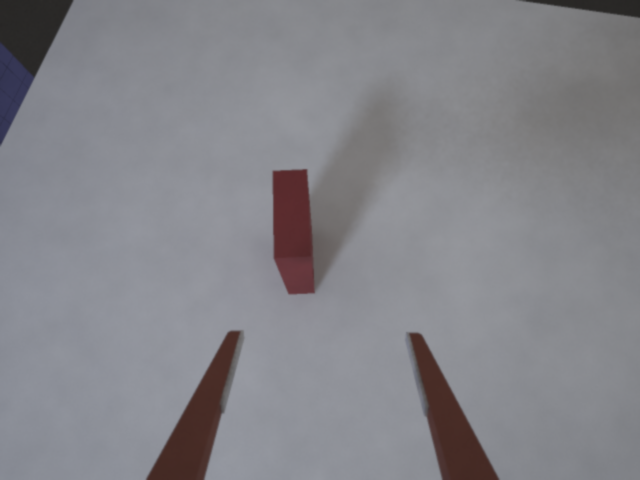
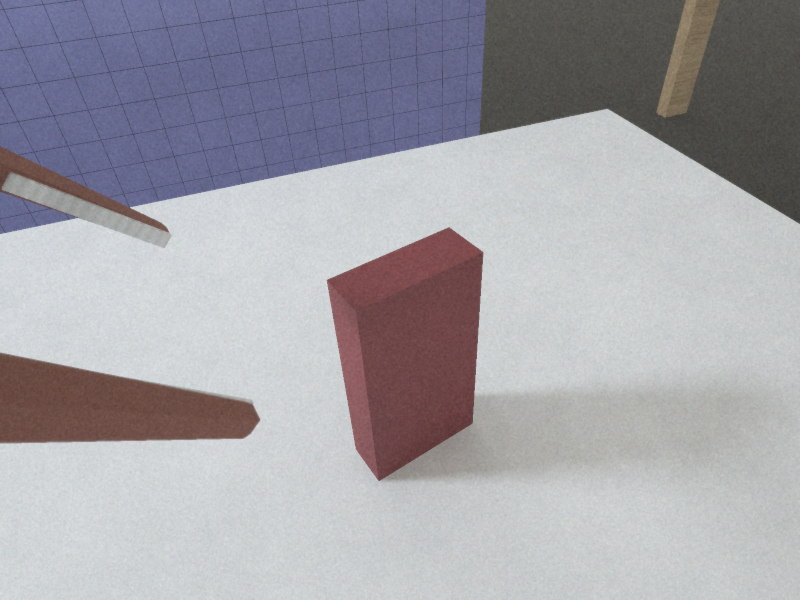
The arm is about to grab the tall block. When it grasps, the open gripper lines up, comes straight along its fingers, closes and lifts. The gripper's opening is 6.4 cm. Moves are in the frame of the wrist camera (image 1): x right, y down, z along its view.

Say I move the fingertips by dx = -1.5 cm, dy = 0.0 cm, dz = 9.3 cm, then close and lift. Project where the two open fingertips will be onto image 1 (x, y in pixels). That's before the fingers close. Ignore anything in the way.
(247, 300) and (350, 301)

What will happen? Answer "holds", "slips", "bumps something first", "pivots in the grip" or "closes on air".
closes on air

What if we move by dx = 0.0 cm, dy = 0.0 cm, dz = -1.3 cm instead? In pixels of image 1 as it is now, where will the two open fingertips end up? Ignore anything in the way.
(237, 342) and (412, 344)

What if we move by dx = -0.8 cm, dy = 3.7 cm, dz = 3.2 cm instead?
(239, 396) and (375, 398)

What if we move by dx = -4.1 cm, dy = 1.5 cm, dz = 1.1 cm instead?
(152, 362) and (302, 364)

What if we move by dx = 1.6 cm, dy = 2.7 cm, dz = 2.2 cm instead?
(287, 383) and (430, 385)

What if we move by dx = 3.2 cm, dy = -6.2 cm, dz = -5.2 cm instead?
(327, 149) and (563, 151)

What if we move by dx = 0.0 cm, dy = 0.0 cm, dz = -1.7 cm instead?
(235, 344) and (415, 347)

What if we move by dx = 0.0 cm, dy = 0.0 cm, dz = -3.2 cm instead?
(226, 356) and (425, 358)

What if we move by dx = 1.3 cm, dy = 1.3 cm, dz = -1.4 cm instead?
(273, 378) and (449, 380)
